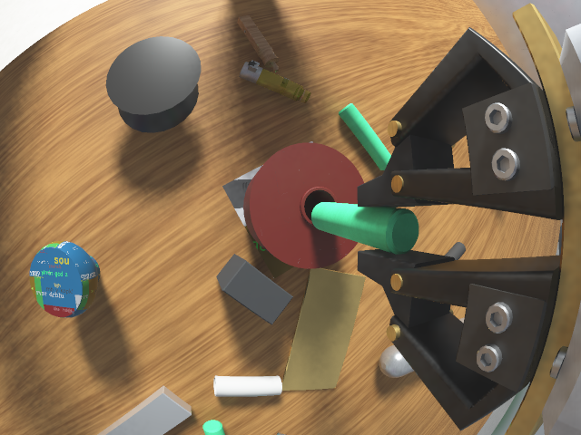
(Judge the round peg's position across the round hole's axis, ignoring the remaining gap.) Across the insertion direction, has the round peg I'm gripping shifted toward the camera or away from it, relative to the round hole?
It has shifted away from the camera.

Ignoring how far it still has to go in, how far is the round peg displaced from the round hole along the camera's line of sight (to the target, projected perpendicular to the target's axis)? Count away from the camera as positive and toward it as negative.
+1 mm

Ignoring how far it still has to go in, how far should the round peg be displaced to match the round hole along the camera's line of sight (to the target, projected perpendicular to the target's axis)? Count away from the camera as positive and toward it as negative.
-1 mm

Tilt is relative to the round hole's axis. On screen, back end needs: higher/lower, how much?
Higher, 5°

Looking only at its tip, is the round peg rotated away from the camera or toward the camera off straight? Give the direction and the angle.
Toward the camera, 2°

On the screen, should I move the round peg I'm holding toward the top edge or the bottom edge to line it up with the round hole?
top
